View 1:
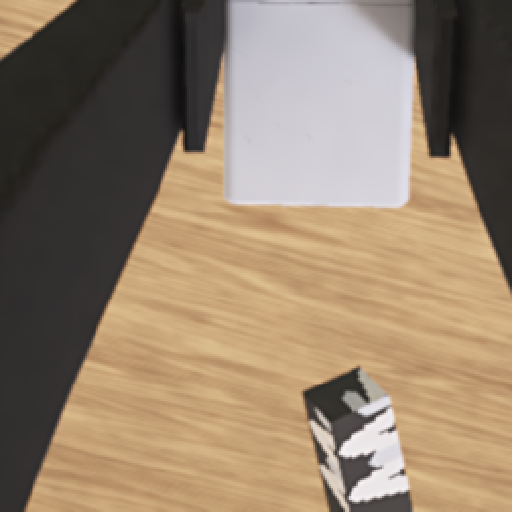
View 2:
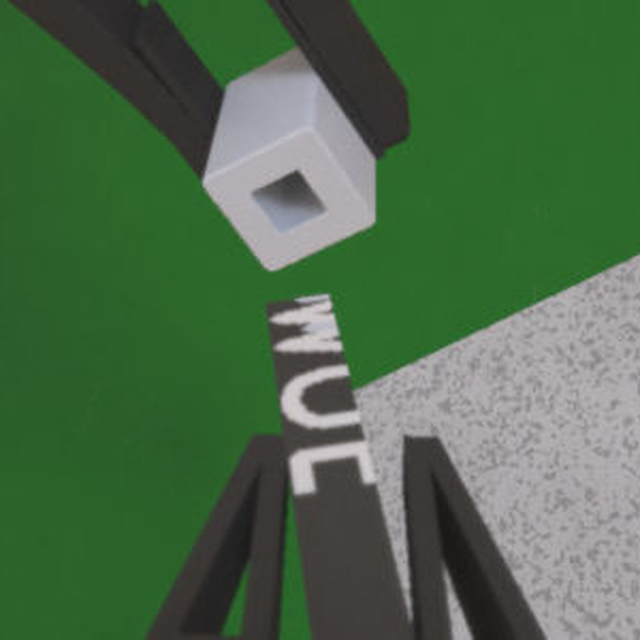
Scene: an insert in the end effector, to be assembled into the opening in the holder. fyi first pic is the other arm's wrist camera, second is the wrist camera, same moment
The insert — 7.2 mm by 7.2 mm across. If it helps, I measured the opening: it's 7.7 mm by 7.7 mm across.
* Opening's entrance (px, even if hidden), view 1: (316, 163)
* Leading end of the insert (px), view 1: (344, 393)
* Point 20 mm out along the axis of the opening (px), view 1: (313, 335)
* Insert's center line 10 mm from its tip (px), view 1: (362, 474)
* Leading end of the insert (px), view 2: (300, 326)
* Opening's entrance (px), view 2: (288, 203)
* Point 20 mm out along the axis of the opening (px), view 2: (277, 296)
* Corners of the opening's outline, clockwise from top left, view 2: (249, 194), (298, 170), (327, 212), (280, 235)
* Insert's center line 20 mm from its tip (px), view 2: (321, 437)
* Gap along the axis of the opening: 27.2 mm
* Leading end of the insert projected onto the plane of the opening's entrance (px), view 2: (312, 193)
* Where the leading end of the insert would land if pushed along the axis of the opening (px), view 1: (350, 163)

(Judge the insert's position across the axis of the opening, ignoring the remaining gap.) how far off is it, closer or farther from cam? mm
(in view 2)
closer, 1.9 mm

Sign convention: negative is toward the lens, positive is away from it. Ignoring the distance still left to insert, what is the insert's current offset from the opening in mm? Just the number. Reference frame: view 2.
-1.9

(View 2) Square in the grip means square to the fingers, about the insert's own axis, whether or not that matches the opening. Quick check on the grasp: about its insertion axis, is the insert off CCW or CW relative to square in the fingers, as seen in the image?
CCW

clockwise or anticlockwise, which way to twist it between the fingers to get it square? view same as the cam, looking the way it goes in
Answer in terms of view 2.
clockwise

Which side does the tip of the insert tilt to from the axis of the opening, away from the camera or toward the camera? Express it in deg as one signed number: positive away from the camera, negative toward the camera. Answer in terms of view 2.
10

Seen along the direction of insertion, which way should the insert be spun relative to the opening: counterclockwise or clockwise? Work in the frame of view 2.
It should be spun counterclockwise.

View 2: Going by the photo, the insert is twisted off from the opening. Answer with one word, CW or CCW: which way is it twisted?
CW

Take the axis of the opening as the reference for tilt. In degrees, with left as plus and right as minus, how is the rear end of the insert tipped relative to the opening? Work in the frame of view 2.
-8°
